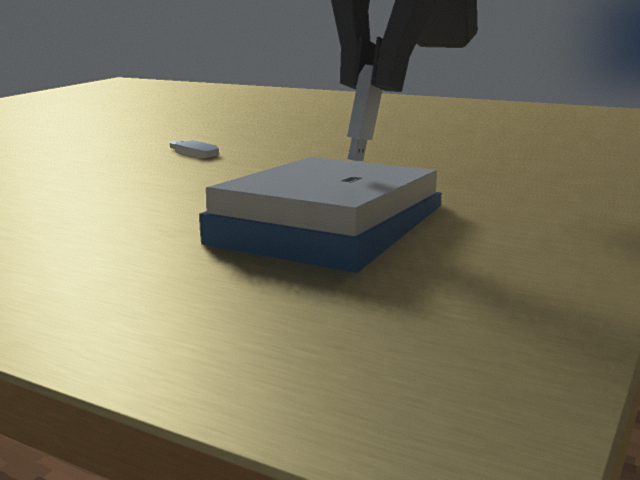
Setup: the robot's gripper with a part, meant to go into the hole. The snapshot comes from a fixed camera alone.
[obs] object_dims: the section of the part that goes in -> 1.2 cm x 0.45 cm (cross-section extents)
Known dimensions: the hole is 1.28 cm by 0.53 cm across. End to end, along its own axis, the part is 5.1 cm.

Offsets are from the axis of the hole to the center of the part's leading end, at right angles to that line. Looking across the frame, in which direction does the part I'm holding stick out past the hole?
To the right.
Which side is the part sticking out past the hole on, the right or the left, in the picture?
right
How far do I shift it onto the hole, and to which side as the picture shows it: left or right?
1.8 mm to the left
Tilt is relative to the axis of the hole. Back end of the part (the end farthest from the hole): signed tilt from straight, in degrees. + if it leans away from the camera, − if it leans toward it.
5°
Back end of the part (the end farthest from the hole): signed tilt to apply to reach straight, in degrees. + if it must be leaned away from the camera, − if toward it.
-5°
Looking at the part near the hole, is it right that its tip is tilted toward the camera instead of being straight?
Yes
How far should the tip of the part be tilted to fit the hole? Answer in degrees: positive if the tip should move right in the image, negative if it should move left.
+10°
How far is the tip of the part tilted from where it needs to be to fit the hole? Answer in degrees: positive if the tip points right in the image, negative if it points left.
-10°
